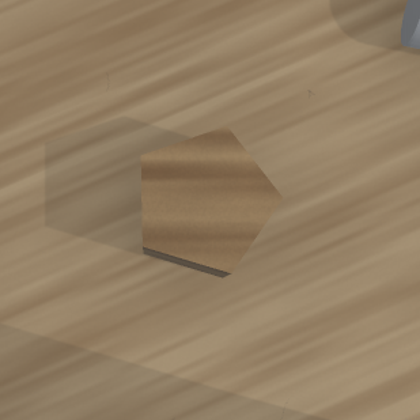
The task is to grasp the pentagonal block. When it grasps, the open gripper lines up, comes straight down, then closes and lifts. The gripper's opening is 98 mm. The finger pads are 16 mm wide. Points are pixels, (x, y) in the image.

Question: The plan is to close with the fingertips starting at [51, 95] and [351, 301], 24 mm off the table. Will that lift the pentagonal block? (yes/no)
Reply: yes
